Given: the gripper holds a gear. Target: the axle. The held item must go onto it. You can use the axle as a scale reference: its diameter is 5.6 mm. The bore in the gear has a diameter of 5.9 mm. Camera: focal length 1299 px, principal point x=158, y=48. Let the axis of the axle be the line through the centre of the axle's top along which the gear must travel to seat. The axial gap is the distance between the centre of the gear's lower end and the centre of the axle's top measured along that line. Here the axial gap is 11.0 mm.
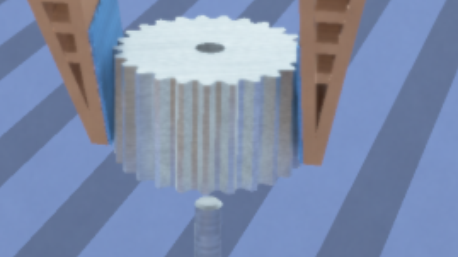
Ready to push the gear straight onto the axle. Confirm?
Yes. It's lined up and straight, so guide it straight on.
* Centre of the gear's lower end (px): x=208, y=151
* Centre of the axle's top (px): x=208, y=201
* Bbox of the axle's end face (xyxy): [197, 196, 218, 206]
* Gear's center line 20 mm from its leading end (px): x=210, y=58
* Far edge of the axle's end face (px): x=208, y=196
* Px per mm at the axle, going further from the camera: 2.3
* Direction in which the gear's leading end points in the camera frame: [0.00, 0.94, 0.35]
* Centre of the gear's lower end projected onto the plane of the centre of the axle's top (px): x=207, y=201
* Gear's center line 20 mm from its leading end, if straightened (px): x=209, y=58
